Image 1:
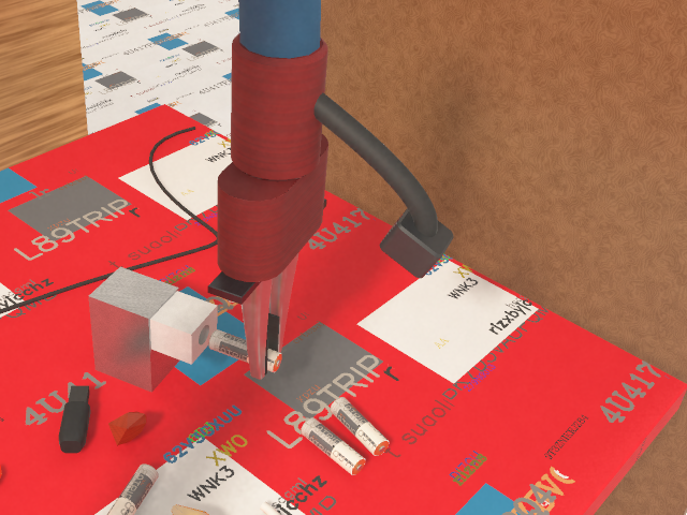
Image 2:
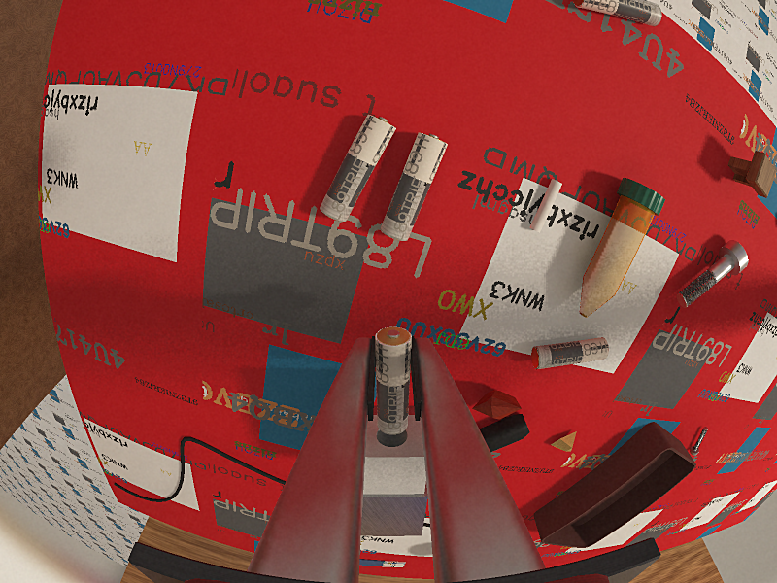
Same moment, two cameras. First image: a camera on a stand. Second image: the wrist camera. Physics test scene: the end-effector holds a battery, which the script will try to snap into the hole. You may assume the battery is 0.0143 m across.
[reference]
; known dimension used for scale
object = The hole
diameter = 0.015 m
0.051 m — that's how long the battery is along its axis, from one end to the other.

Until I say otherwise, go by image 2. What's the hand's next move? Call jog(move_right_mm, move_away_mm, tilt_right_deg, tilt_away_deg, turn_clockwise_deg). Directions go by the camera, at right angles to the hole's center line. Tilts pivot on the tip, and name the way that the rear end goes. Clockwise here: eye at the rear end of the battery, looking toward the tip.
jog(-0.2, -0.2, 0, 0, 0)

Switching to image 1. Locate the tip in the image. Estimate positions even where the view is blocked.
(213, 339)

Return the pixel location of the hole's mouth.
(204, 335)

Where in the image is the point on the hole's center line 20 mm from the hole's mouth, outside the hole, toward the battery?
(229, 344)

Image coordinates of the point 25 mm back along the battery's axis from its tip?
(245, 350)

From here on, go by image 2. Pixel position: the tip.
(392, 424)

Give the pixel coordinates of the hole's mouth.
(391, 435)

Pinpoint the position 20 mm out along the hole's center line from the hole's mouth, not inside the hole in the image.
(392, 406)

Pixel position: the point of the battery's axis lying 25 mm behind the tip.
(392, 384)

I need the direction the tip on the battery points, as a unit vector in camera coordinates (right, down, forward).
[0.00, 0.90, 0.43]

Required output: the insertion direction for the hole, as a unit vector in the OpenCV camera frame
[0.00, 0.90, 0.43]

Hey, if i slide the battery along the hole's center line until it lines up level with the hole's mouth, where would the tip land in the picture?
(392, 435)

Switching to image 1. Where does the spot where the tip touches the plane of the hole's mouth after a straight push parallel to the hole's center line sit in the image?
(203, 335)
